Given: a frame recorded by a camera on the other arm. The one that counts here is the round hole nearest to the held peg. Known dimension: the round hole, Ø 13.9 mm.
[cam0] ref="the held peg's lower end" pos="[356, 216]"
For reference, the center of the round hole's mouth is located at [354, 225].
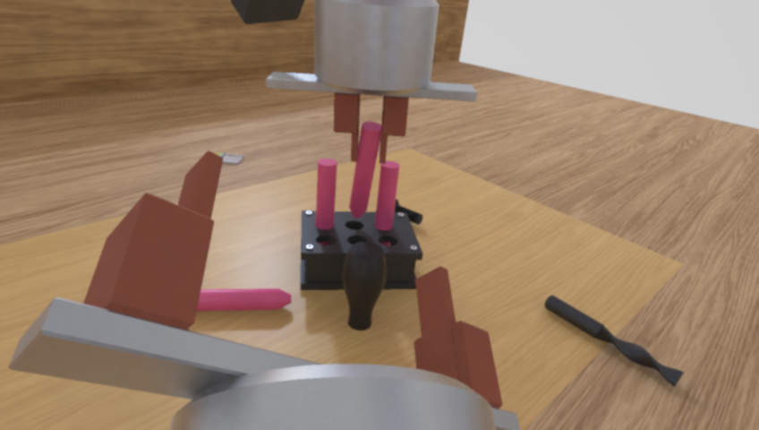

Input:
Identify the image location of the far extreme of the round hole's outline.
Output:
[354, 220]
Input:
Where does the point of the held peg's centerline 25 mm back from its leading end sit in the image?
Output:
[361, 187]
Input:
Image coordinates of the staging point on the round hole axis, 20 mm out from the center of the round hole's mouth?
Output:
[356, 200]
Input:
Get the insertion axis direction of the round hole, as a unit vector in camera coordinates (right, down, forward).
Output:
[-0.09, 0.88, 0.46]
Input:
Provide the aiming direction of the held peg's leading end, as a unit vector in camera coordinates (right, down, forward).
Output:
[-0.16, 0.79, 0.60]
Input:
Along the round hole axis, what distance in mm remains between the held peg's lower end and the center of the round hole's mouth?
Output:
6.8 mm
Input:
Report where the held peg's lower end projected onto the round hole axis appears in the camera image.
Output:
[355, 216]
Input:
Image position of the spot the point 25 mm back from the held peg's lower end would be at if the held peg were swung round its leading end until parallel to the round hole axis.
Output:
[359, 184]
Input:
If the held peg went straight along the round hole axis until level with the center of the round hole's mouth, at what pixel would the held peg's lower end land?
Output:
[356, 224]
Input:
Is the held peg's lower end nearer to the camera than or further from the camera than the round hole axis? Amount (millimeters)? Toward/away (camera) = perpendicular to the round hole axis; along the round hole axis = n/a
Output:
1.5 mm further
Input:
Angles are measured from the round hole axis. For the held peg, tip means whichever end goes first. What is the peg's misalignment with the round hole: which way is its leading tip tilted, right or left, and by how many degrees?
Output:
Left, 4 degrees
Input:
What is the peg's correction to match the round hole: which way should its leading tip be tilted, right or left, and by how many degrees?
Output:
Right, 4 degrees
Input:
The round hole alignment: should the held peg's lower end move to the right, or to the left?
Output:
left
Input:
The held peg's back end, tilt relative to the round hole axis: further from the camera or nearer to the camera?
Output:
nearer
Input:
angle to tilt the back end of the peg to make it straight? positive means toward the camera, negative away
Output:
-10°
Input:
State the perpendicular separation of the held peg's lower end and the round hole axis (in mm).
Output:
1.9
